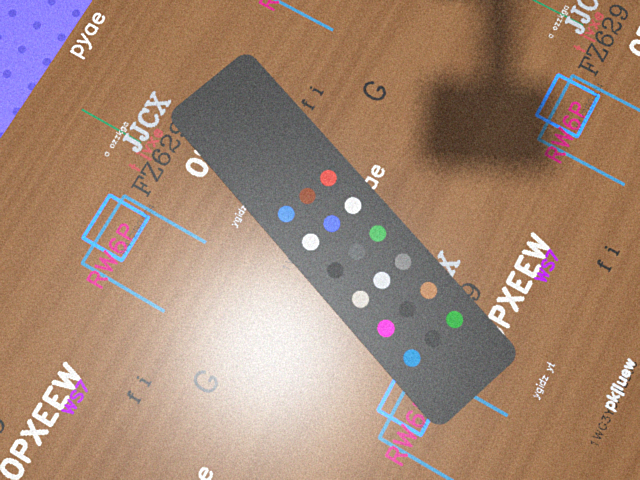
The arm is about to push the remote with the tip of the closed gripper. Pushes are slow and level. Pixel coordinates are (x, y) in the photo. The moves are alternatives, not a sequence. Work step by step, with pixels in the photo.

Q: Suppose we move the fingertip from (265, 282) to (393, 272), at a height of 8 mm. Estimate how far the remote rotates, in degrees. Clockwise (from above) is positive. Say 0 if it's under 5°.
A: Center of mass: (337, 233)
Looking along the push, its line passes 19 mm right of the center of mass.
Pushing on the right turns it counterclockwise.
Answer: -22

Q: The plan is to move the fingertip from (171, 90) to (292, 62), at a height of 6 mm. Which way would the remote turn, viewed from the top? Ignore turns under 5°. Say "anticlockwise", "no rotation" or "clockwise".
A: Center of mass: (337, 233)
Looking along the push, its line passes 85 mm left of the center of mass.
Pushing on the left turns it clockwise.
Answer: clockwise

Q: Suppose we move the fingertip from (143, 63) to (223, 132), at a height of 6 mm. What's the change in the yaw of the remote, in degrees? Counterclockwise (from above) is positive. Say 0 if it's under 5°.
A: Center of mass: (337, 233)
Looking along the push, its line passes 1 mm left of the center of mass.
That leaves almost no lever to turn it.
Answer: 0

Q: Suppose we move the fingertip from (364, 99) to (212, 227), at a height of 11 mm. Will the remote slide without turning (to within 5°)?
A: Center of mass: (337, 233)
Looking along the push, its line passes 38 mm right of the center of mass.
Pushing on the right turns it counterclockwise.
Answer: No

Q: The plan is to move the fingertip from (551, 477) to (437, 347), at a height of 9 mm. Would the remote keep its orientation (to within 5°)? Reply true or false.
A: Center of mass: (337, 233)
The line of the push goes through the center of mass.
That leaves almost no lever to turn it.
Answer: true
